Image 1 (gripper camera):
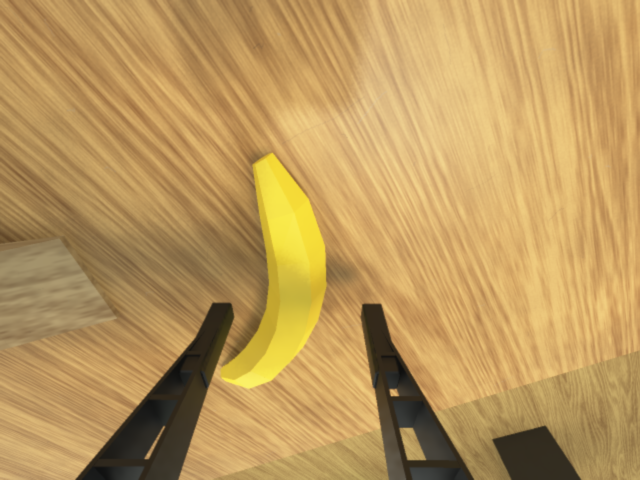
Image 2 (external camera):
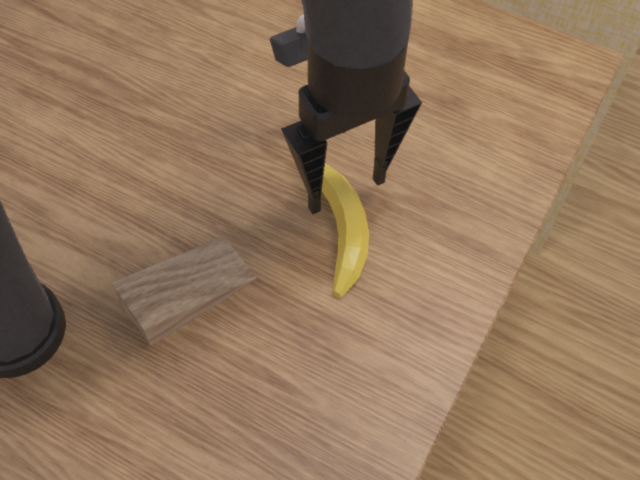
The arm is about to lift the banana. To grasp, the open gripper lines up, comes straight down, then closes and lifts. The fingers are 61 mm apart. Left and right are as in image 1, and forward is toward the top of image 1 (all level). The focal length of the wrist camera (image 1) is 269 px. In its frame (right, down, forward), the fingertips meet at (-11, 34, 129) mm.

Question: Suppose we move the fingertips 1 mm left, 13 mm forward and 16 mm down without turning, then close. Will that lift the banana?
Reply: Yes.

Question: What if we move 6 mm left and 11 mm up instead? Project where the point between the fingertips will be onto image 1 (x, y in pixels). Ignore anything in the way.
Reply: (281, 328)

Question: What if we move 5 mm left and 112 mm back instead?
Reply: (297, 429)
